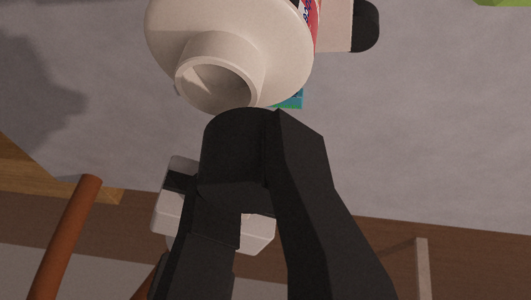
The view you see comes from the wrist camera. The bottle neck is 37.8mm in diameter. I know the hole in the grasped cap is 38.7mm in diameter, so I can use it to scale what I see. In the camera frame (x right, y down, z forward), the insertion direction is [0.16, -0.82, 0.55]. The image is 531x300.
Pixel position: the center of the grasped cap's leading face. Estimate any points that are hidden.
(251, 140)
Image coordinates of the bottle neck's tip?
(216, 90)
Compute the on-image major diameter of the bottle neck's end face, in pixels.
86 px
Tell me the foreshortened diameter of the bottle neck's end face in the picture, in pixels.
53 px
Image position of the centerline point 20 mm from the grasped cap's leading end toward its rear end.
(249, 178)
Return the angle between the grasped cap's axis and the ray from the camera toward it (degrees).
49 degrees
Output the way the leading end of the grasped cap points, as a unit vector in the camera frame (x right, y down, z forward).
[-0.01, -0.77, 0.64]
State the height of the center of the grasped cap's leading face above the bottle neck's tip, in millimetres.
15 mm
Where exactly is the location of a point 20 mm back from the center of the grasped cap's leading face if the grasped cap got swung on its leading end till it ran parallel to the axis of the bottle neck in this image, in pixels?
(241, 180)
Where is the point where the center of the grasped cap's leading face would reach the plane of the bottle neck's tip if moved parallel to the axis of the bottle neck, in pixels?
(257, 114)
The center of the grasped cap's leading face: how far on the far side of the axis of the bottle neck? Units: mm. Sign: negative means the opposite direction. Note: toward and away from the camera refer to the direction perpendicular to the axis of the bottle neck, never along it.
8
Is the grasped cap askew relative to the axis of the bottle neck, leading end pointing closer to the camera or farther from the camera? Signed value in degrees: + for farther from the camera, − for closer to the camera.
9
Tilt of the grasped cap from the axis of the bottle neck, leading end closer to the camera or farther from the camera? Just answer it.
farther
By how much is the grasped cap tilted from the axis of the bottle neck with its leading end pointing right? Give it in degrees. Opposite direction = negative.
-8
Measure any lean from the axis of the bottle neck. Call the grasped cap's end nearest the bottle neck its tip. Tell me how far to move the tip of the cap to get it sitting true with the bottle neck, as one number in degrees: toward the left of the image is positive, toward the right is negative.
-8°
